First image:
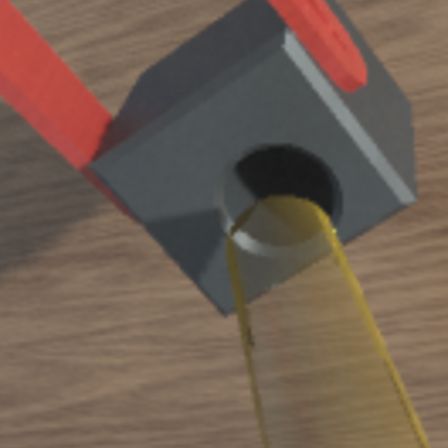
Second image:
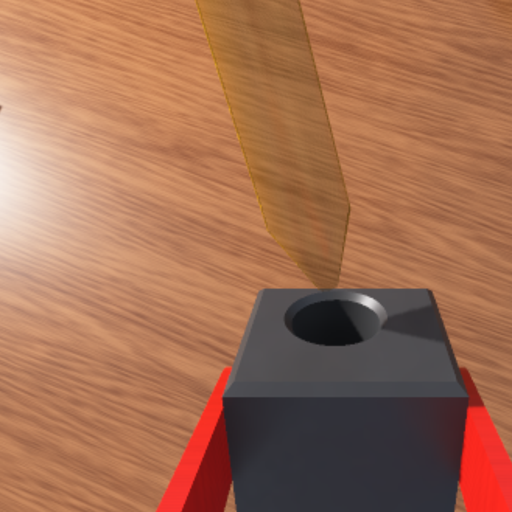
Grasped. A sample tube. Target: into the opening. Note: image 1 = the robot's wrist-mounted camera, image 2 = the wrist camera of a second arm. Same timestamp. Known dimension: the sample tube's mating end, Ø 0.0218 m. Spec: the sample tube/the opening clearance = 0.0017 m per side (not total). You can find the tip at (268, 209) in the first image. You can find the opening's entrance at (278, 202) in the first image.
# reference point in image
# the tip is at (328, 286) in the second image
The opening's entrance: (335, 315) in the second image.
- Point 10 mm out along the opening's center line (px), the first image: (274, 224)
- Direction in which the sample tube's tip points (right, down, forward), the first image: [-0.21, -0.36, 0.91]
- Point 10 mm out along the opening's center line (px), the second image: (335, 284)
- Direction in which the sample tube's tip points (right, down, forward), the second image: [0.23, 0.91, 0.33]
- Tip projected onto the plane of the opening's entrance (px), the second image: (328, 323)
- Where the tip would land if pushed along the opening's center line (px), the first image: (274, 184)
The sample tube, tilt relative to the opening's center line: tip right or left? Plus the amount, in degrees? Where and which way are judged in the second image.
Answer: 13° right
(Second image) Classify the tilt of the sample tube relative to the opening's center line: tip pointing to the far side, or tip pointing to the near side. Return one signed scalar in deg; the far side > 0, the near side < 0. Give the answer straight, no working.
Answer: -3
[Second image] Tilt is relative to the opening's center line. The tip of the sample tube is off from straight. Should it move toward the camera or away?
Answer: away
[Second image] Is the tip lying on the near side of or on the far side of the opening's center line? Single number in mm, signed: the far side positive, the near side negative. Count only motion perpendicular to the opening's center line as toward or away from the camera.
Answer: -4.0
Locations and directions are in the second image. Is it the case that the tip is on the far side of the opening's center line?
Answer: No
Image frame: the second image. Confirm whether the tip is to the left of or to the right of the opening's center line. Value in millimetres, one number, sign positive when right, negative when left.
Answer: -2.0
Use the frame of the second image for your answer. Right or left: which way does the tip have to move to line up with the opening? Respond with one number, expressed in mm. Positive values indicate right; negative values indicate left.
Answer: 2.0
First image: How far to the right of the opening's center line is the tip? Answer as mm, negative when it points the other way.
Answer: -1.7
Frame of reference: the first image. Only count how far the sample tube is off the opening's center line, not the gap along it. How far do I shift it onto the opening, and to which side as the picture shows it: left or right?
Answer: 1.7 mm to the right
